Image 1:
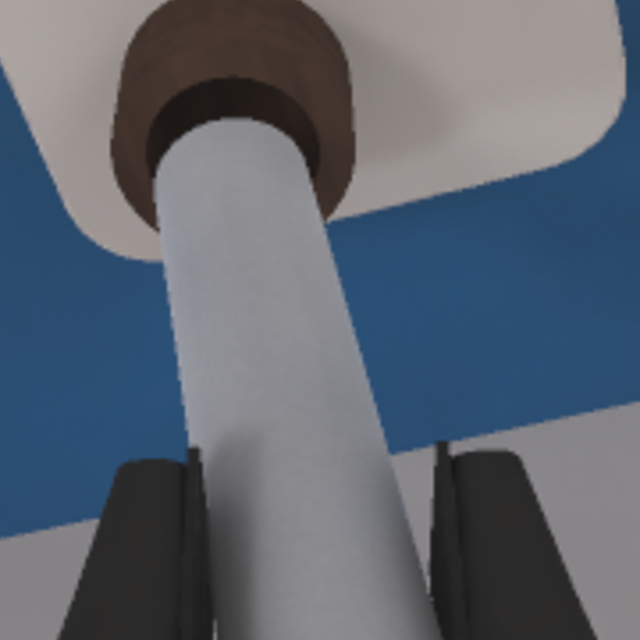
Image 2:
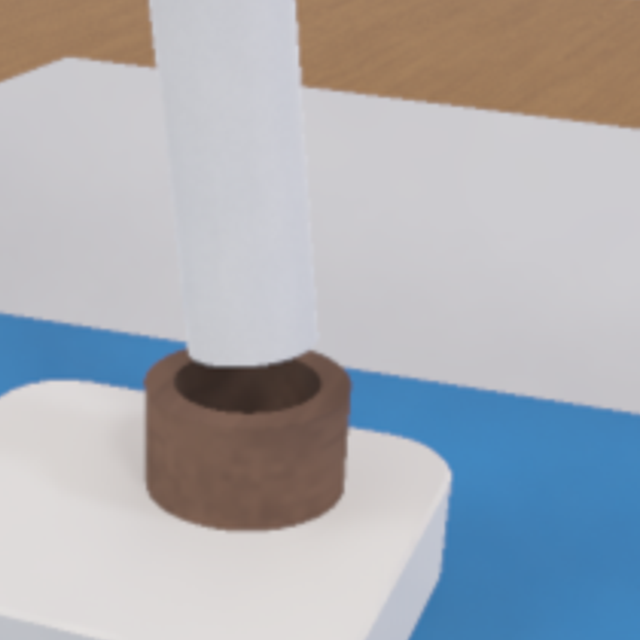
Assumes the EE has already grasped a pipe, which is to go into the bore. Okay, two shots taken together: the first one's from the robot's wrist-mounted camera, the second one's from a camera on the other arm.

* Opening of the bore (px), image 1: (233, 155)
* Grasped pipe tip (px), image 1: (231, 186)
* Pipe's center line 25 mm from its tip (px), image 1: (262, 330)
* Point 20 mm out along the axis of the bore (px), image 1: (228, 263)
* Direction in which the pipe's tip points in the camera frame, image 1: [-0.13, -0.62, 0.77]
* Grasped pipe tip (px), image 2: (252, 343)
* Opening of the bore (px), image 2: (247, 381)
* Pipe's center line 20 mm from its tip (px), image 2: (238, 183)
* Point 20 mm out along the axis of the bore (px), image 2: (251, 227)
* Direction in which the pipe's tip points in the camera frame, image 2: [0.13, 0.88, 0.45]
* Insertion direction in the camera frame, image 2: [0.03, 0.84, 0.53]
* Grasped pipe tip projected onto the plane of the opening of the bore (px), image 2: (251, 379)
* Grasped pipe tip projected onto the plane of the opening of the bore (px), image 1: (232, 162)
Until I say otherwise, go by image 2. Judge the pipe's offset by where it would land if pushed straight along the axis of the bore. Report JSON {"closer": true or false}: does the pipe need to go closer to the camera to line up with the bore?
{"closer": true}
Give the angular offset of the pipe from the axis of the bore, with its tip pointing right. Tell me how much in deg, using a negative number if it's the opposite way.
6
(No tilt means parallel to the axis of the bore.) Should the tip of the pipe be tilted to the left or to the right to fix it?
The tip should be tilted to the left.
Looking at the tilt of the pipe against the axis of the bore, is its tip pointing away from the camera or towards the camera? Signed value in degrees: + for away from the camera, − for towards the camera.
-4
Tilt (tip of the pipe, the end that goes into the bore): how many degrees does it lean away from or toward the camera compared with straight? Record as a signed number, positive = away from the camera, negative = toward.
-4°
